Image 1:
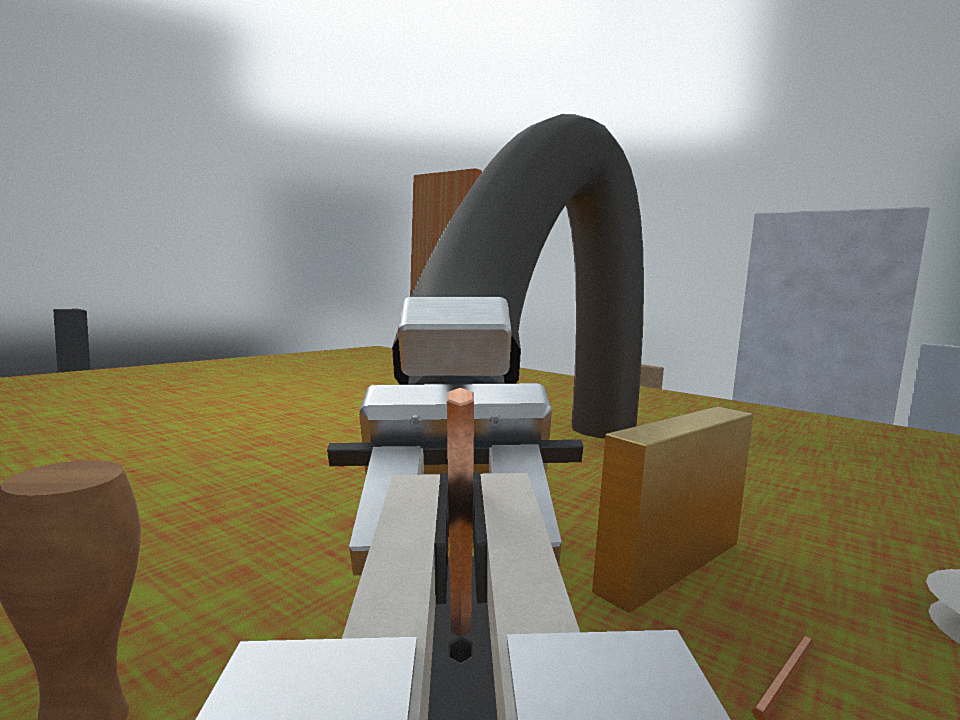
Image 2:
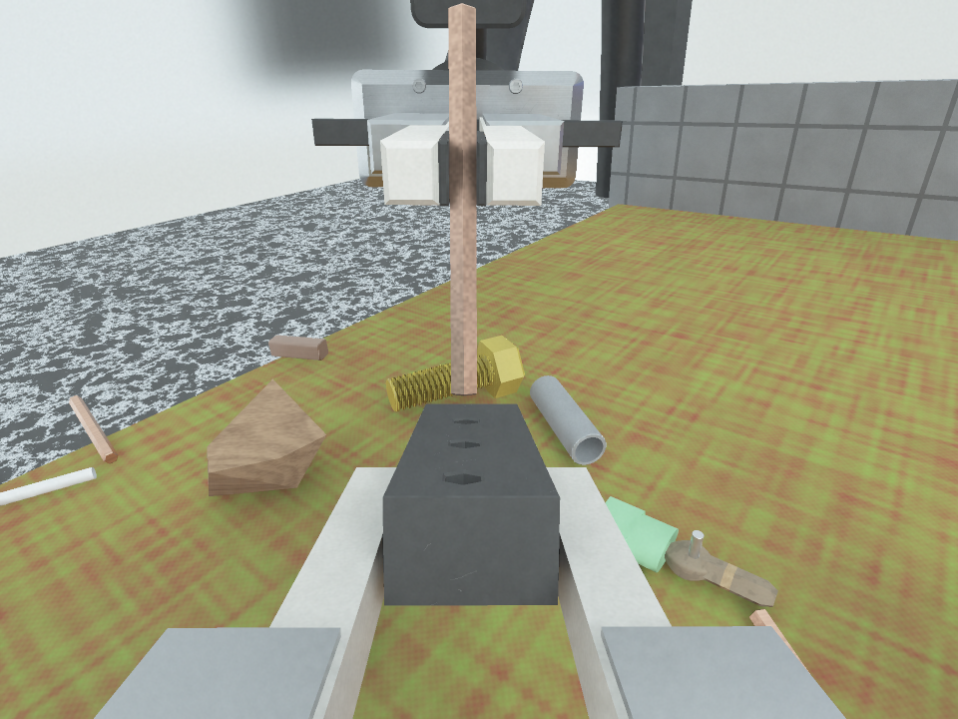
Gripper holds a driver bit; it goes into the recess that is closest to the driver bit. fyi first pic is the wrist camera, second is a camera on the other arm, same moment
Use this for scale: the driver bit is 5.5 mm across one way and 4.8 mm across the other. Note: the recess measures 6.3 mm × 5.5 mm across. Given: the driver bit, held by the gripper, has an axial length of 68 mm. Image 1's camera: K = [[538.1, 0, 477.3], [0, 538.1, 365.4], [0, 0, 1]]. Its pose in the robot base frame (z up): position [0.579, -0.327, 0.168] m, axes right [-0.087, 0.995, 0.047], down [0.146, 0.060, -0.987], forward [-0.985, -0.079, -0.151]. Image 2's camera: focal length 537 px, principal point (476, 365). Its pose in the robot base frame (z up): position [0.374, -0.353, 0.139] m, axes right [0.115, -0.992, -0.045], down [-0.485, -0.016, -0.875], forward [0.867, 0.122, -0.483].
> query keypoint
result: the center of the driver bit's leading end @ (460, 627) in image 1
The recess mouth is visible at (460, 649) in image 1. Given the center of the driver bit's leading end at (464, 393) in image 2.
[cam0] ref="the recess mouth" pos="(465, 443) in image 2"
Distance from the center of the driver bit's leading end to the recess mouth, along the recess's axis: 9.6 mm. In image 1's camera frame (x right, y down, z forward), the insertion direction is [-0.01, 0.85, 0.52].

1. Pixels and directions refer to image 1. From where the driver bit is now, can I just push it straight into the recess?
Yes. It's lined up and straight, so slide it straight in.
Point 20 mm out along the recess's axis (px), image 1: (459, 599)
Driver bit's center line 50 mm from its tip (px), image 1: (460, 472)
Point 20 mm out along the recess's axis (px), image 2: (465, 339)
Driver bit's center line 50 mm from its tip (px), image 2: (462, 119)
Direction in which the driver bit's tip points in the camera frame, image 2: [0.00, 0.99, 0.11]
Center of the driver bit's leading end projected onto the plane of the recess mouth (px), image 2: (464, 443)
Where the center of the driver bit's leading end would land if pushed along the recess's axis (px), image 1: (461, 650)

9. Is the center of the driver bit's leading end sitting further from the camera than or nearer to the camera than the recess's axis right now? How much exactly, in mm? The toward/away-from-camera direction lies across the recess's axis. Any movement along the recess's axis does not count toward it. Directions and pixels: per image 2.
Further, 0.2 mm
